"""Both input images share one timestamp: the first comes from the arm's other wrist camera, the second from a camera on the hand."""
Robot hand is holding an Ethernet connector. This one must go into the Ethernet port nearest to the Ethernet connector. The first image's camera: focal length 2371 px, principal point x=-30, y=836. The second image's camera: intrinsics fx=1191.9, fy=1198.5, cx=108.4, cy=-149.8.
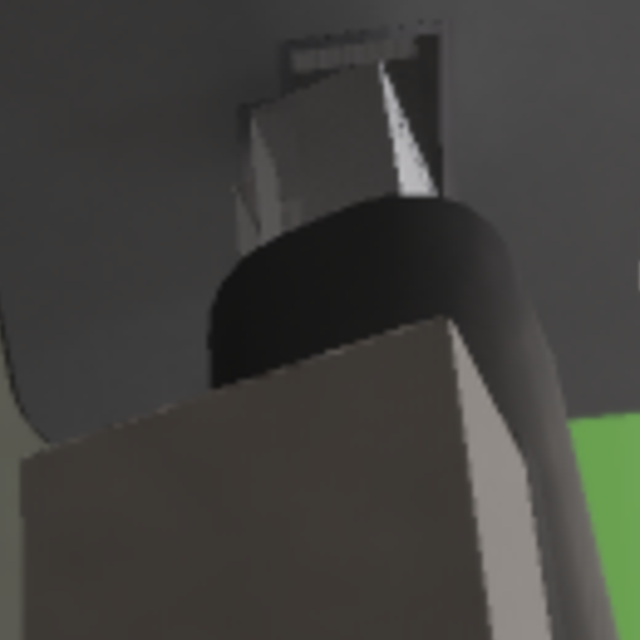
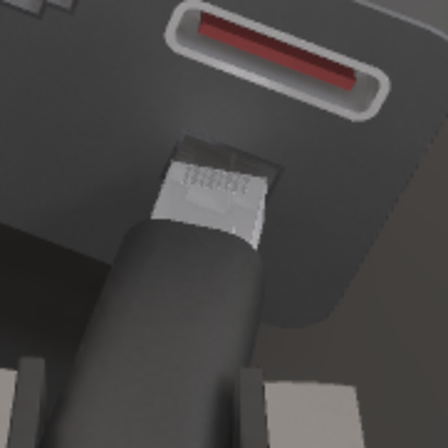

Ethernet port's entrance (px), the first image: x=369, y=145
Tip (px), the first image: x=356, y=179
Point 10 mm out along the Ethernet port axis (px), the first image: x=387, y=277
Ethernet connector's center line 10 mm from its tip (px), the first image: x=373, y=292
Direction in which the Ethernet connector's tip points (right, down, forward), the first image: [0.03, -0.72, 0.69]
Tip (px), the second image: x=217, y=191
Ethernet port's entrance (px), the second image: x=221, y=172
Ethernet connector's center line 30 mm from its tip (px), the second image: x=161, y=372
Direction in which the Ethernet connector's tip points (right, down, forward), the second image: [0.27, -0.34, 0.90]
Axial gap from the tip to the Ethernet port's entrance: 2.5 mm
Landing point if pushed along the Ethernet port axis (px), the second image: x=219, y=178
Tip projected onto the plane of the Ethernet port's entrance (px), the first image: x=352, y=147
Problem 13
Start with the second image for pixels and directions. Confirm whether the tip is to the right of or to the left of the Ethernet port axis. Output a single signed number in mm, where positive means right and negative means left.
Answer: -0.2
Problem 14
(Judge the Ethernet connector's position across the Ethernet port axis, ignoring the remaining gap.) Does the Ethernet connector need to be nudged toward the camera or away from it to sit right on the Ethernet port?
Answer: Toward it
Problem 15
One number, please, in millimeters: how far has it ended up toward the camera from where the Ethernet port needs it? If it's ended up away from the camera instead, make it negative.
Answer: -0.8 mm
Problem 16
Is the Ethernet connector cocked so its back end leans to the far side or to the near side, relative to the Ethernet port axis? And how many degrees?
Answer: Near side, 2.3 deg
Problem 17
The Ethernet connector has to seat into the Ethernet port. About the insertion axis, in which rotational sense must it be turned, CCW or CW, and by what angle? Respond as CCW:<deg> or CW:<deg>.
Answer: CW:18.2
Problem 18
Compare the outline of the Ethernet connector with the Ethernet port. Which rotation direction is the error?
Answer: Counterclockwise
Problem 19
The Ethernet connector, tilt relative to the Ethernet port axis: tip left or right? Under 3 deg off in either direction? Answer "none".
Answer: Right
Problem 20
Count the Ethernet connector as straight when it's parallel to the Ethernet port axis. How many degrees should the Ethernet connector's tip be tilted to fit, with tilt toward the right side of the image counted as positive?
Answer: -7.0°
